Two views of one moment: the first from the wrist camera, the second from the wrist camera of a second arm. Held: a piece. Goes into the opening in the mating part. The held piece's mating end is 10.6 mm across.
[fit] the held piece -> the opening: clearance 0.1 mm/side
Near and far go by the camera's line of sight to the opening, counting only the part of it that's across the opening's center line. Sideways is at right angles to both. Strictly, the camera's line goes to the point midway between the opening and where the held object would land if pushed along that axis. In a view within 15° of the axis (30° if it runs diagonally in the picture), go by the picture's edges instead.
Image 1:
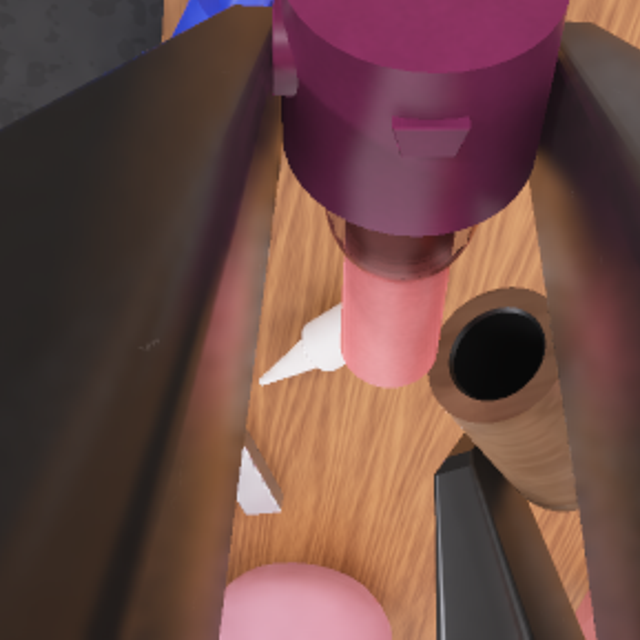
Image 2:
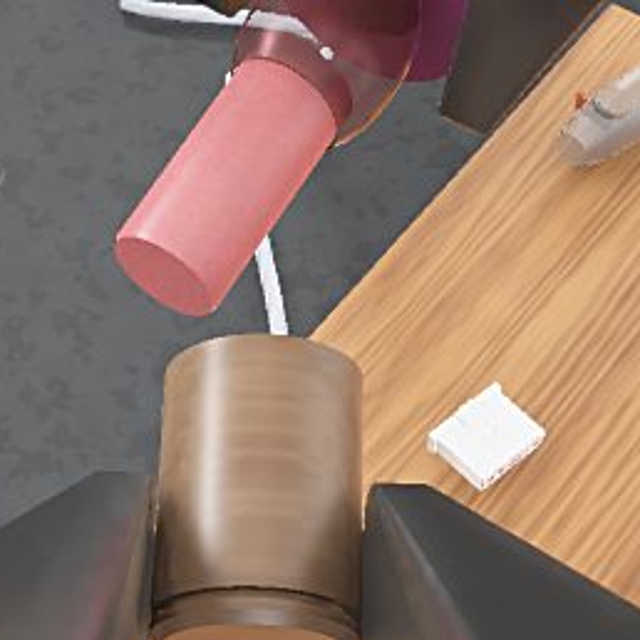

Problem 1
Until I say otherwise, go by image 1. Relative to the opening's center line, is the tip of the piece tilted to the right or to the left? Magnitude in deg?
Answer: 24° left

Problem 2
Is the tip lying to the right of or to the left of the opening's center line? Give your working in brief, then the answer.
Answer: Tip at [388, 346], opening at [496, 353]
Gap along the axis ≈ 9.0 mm
Pushed straight in, it lands at [423, 385]
Its miss has a component of 76.7 px to the left
Scale that way ≈ 8.94 px/mm
Offset = 76.7 / 8.94 = 8.6 mm
Final answer: Left

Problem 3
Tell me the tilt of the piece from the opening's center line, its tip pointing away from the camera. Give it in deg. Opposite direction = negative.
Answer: 17
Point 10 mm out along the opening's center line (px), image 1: [459, 306]
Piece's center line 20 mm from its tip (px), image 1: [399, 235]
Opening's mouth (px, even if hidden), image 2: [264, 382]
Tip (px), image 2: [163, 277]
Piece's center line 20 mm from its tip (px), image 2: [283, 107]
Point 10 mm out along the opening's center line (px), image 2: [267, 279]
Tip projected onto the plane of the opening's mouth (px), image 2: [157, 370]

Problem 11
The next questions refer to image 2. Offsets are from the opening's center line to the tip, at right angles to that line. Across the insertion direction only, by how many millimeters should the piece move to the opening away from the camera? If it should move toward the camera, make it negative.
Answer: +1.3 mm

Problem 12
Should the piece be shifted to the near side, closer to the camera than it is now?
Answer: No

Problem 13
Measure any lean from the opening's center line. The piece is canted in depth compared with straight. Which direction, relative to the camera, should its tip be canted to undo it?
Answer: Toward the camera

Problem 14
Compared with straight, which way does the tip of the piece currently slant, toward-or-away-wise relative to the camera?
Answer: Away from the camera
